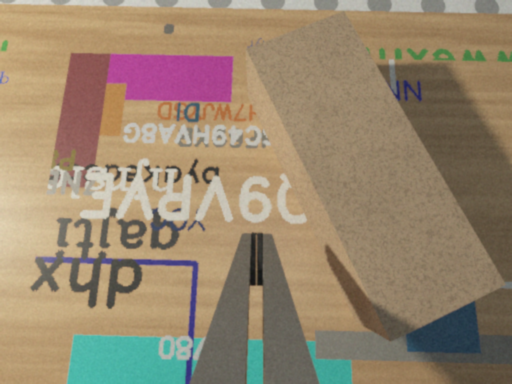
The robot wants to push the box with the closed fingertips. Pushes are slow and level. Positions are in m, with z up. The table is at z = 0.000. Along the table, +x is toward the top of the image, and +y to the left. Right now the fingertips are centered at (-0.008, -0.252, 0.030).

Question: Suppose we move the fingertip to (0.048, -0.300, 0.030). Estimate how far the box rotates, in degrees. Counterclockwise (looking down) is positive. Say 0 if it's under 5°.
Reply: -19

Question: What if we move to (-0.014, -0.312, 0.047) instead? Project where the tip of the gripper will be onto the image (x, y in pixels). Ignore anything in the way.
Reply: (421, 252)

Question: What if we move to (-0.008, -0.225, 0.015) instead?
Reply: (198, 242)

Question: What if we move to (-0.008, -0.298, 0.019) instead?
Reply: (358, 242)

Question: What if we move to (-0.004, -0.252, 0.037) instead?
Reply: (256, 228)
